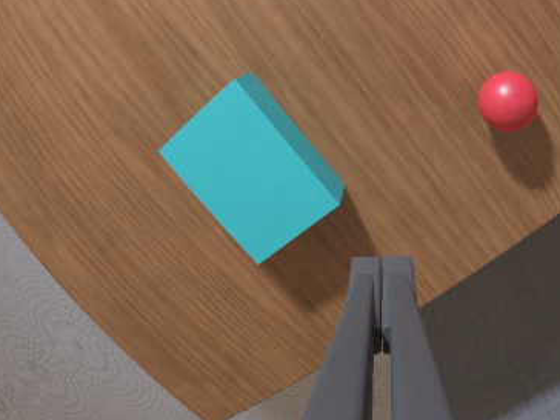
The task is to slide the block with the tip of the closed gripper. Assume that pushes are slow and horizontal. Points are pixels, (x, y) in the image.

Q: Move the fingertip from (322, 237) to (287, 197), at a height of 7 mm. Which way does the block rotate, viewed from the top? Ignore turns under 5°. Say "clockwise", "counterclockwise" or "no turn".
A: no turn
